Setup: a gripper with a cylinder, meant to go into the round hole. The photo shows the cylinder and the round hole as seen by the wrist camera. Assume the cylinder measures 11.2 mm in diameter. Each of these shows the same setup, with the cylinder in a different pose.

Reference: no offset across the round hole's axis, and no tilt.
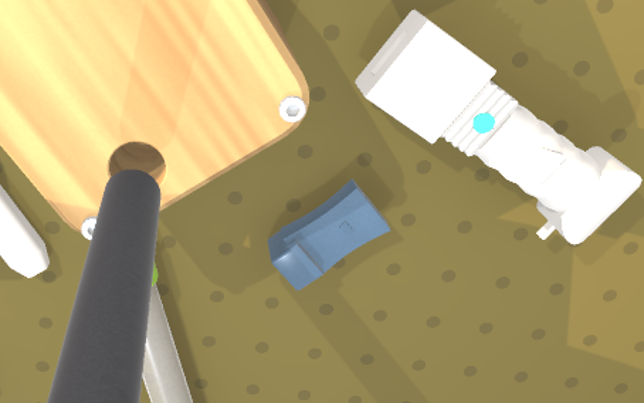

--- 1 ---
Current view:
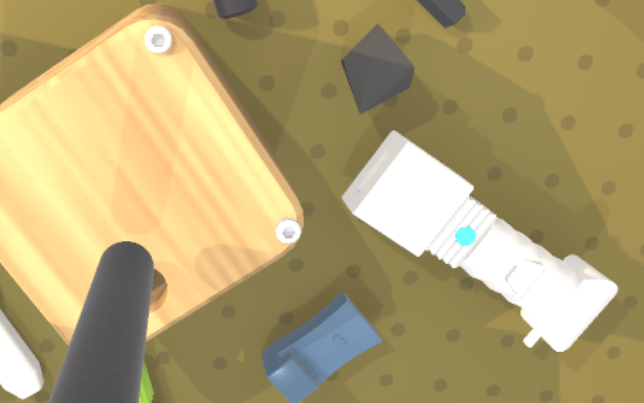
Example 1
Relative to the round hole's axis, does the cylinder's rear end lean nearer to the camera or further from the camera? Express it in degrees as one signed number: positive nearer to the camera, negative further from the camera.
+6

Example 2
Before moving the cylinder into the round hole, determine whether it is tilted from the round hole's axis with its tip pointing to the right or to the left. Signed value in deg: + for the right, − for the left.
+2

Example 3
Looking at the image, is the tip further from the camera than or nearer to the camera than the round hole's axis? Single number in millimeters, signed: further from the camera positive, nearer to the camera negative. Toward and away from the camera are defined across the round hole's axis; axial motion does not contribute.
-10.0

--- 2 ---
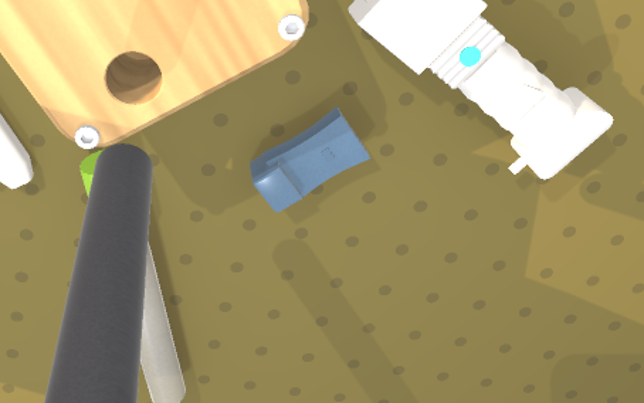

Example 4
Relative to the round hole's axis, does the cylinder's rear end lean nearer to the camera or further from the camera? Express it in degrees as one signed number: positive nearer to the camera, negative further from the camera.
0

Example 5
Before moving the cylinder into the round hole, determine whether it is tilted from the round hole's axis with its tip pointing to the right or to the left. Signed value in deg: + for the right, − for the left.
0

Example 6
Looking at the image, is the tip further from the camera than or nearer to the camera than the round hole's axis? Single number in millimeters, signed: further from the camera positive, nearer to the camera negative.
+9.8

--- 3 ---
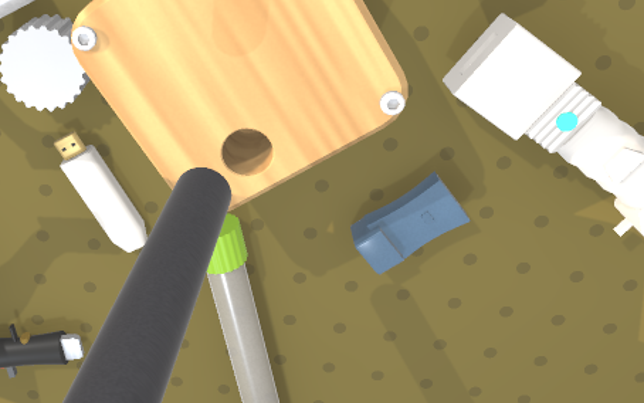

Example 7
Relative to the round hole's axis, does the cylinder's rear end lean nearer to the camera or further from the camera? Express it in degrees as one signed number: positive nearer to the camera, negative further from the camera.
-1

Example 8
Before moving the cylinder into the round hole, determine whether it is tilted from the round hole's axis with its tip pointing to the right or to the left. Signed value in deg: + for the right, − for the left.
+7

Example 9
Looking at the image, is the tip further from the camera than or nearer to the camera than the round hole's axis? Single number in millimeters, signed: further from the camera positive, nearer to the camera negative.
-4.3

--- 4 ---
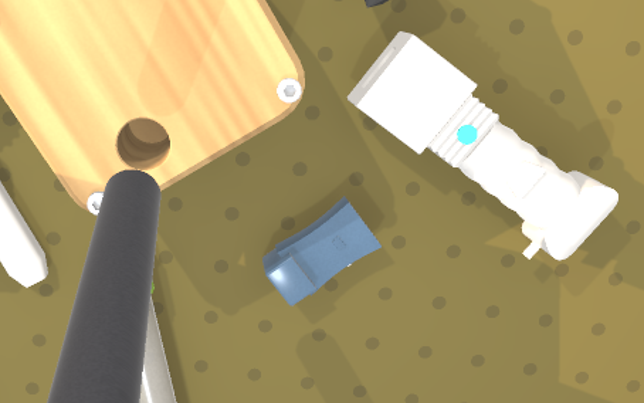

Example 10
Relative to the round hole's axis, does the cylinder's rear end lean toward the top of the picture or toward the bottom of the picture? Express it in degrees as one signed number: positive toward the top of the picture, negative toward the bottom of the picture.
-9

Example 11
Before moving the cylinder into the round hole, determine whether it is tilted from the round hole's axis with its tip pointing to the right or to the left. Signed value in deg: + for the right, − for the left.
0

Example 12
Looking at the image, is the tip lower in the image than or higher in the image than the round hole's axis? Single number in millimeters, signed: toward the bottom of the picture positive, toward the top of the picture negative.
+4.5
